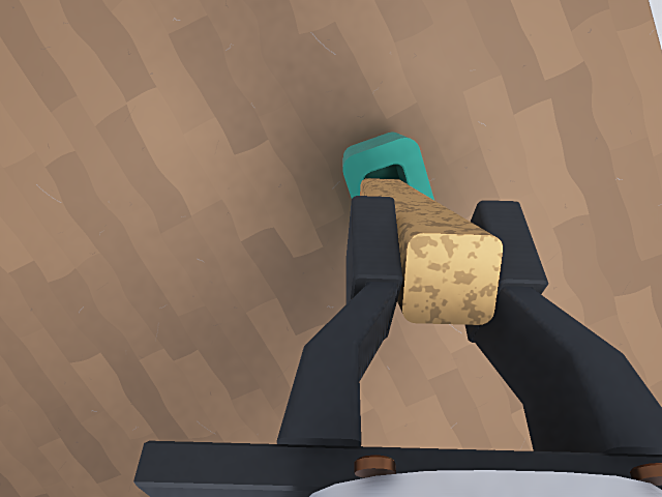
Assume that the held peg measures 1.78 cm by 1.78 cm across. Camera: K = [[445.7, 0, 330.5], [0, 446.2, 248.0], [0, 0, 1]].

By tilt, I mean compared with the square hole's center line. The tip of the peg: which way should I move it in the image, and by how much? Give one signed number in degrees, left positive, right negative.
-3°
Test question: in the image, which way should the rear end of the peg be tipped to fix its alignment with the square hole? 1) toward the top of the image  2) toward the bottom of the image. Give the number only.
2
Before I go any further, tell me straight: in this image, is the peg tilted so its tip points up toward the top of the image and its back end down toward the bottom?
No
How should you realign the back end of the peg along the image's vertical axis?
Tilt it down
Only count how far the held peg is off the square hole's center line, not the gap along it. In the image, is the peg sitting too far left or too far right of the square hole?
Left
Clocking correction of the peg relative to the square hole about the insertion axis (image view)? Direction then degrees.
CCW 21 deg
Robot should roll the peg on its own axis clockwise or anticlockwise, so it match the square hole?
anticlockwise
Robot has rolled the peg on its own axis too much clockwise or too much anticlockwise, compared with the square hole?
clockwise
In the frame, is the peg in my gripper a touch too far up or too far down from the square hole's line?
up
